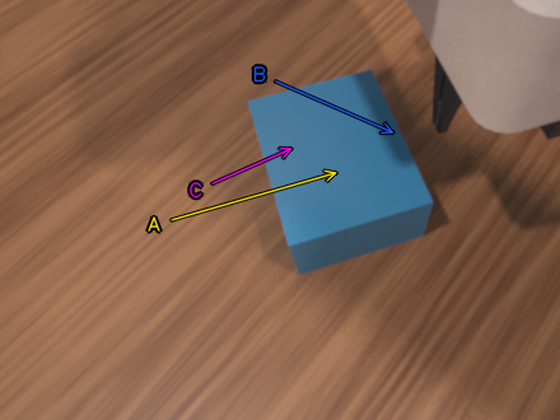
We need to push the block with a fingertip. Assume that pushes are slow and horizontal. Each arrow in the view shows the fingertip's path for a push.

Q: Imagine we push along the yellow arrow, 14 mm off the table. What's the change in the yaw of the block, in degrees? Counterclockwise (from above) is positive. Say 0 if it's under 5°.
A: 0
